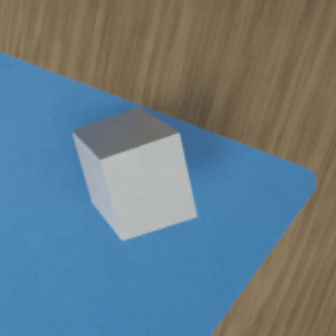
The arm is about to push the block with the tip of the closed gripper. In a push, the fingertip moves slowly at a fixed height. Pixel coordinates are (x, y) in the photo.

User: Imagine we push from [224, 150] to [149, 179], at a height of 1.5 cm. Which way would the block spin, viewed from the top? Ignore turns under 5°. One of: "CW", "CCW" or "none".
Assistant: CW
